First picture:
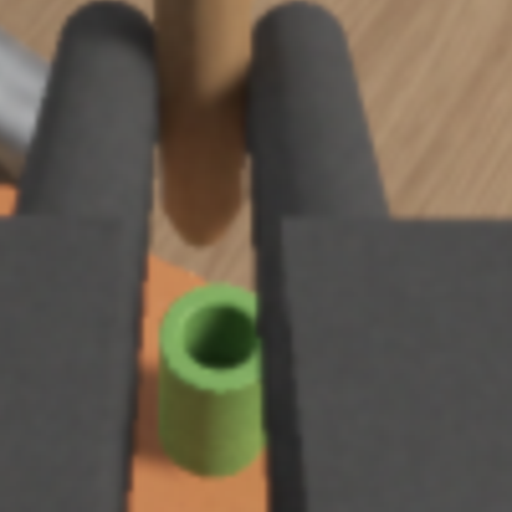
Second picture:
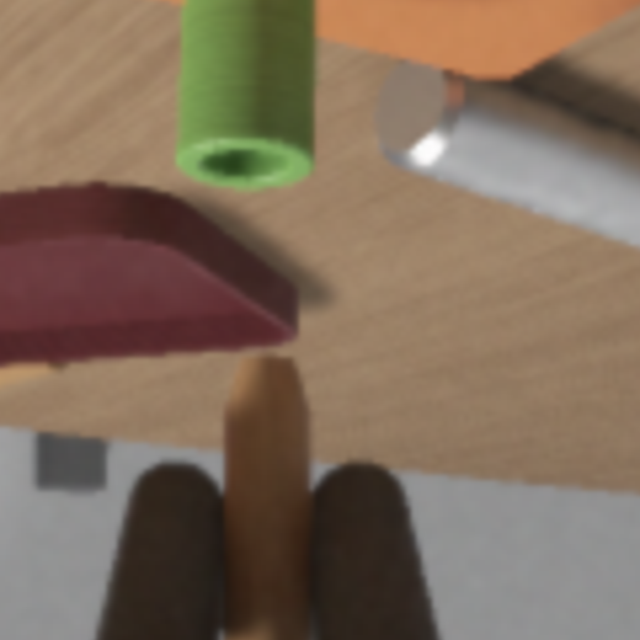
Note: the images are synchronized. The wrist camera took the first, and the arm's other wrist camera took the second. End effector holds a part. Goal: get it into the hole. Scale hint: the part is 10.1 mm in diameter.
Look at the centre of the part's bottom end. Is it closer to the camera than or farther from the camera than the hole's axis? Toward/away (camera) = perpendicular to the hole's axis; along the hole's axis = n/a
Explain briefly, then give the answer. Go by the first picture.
The first picture: leading end at (201, 226), hole at (219, 335)
The second picture: leading end at (267, 360), hole at (245, 166)
Let g be the gap along the axis, d the offset away from the first picture's camera, and s the offset to the right in the first picture
s ≈ -3.1 mm
In the first picture it looks 13.4 mm out along the axis: 0.47 g + 0.88 d + 0.01 s = 13.4
In the second picture it looks 22.7 mm out along the axis: 0.94 g + 0.34 d - 0.01 s = 22.7
Solving: g = 23.0 mm, d = 3.0 mm
=> farther
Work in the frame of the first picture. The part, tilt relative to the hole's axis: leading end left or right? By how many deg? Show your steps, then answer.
Leading end at (201, 226)
30 mm back along its center line: (202, 66)
If it were straight, that would be at (207, 77)
The difference has a component of 5.2 px left
At about 9.25 px/mm, that's 5.2 / 9.25 = 0.6 mm
Its rear end leans asin(0.6 / 30) = 1° that way, so its leading end points right
=> right, 1°
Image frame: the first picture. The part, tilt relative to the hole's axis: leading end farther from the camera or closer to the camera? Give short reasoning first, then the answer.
If it were straight, the part would be seen about 32° from end-on
It's seen about 35° from end-on
Its rear end leans 35 - 32 = 3° farther from the camera, so its leading end points closer to the camera
=> closer
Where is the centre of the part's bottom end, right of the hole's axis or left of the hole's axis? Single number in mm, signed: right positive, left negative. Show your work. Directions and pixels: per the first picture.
Leading end at (201, 226), hole at (219, 335)
Gap along the axis ≈ 23.0 mm
Pushed straight in, it lands at (197, 315)
Its miss has a component of 22.6 px left
Scale that way ≈ 7.28 px/mm
Offset = 22.6 / 7.28 = 3.1 mm
=> -3.1
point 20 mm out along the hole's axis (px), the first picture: (224, 260)
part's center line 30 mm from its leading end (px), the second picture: (267, 616)
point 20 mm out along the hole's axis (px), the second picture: (242, 328)
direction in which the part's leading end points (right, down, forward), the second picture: [0.00, -0.98, 0.18]
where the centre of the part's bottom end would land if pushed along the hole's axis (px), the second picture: (270, 175)
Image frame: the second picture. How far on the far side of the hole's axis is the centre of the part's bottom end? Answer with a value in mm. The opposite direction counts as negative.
3.1
